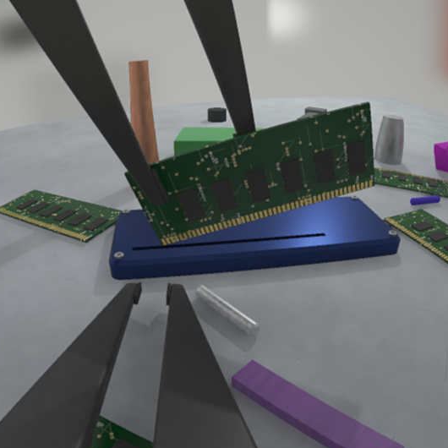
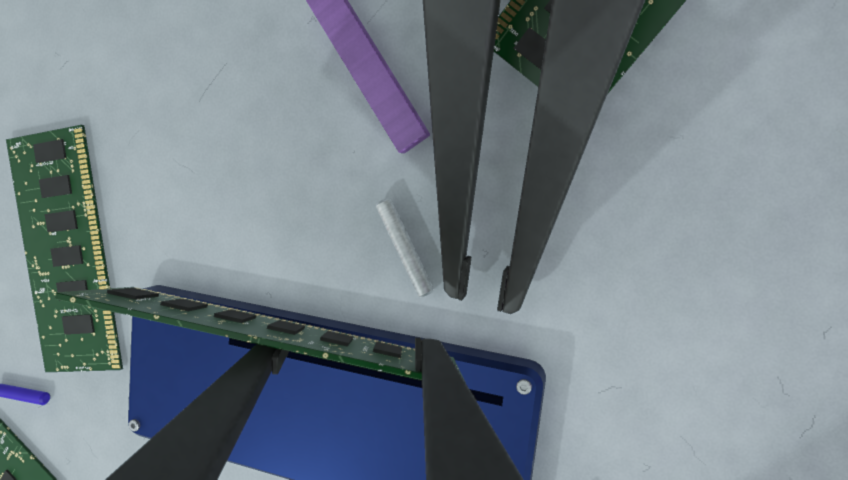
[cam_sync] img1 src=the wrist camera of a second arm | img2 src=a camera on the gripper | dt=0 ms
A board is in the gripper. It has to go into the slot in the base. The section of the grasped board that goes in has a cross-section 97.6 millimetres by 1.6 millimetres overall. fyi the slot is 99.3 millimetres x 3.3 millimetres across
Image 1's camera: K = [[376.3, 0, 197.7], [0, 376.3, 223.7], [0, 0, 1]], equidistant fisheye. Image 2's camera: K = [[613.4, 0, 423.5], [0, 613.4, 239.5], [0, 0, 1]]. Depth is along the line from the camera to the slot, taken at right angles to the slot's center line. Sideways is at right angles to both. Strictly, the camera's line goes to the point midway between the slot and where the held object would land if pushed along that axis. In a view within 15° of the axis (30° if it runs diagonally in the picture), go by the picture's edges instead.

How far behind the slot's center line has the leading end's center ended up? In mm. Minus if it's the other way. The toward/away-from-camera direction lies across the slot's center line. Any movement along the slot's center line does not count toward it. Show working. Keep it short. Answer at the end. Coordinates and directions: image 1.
Image 1: leading end at [269, 215], slot at [232, 241]
Image 2: leading end at [293, 324], slot at [356, 368]
Let g be the gap along the axis, d the offset away from image 1's camera, and s the offset to the right in image 1
s ≈ 16.2 mm
In image 1 it looks 11.7 mm out along the axis: 0.86 g + 0.51 d - 0.03 s = 11.7
In image 2 it looks -21.6 mm across the axis (down is positive): 0.52 d - 0.86 s = -21.6
Solving: g = 22.9 mm, d = -14.7 mm
Final answer: -14.7
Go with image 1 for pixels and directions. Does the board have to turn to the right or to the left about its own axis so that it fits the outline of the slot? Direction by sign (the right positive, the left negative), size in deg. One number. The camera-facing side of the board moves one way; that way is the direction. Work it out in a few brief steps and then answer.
Across its leading end, its midline runs from [167, 243] to [368, 186]
Matched to the slot, that would run from [167, 249] to [365, 181]
So it's rolled about 5° to the left
Final answer: 5
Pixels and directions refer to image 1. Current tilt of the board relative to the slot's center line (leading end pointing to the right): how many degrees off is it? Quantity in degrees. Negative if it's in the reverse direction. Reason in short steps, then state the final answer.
Leading end at [269, 215]
30 mm back along its center line: [253, 157]
If it were straight, that would be at [272, 147]
The difference has a component of 19.4 px to the left
At about 2.56 px/mm, that's 19.4 / 2.56 = 7.6 mm
Its tail end leans asin(7.6 / 30) = 15° that way, so its leading end points to the right
Final answer: 15
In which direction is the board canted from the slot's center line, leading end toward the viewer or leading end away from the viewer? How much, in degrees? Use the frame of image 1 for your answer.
15° away
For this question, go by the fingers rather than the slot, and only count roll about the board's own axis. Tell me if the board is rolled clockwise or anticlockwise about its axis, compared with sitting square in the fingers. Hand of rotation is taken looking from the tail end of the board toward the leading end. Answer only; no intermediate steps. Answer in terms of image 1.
clockwise
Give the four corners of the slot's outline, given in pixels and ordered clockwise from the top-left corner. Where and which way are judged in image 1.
[134, 247], [322, 232], [324, 236], [133, 250]
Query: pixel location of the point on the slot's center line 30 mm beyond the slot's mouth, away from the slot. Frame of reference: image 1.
[233, 185]
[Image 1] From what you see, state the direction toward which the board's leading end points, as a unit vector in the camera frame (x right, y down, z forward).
[0.31, 0.72, 0.62]
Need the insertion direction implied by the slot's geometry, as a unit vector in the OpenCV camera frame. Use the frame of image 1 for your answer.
[0.03, 0.88, 0.47]
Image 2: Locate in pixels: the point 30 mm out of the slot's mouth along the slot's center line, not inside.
[313, 400]
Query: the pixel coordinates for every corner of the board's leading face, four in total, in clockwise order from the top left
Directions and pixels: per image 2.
[141, 288], [445, 355], [443, 360], [140, 293]
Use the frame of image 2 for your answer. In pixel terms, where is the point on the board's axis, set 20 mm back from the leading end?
[279, 331]
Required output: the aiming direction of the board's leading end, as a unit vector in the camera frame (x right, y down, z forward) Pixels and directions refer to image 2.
[-0.03, 0.04, 1.00]
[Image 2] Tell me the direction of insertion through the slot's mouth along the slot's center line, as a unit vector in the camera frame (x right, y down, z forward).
[0.30, -0.11, 0.95]
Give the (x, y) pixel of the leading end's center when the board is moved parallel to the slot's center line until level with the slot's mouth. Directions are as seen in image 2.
[328, 308]
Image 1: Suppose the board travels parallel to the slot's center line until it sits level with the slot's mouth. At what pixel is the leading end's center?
[265, 260]
